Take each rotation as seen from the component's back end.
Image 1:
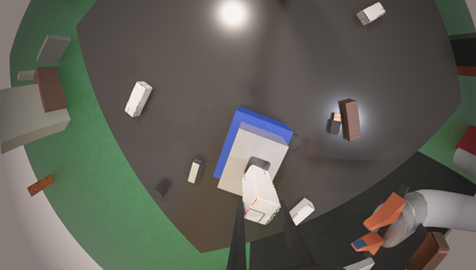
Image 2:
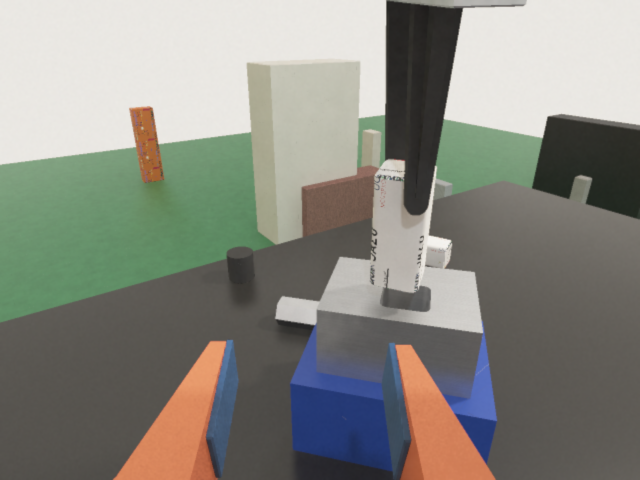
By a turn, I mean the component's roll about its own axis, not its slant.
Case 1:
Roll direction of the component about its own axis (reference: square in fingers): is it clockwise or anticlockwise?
Clockwise
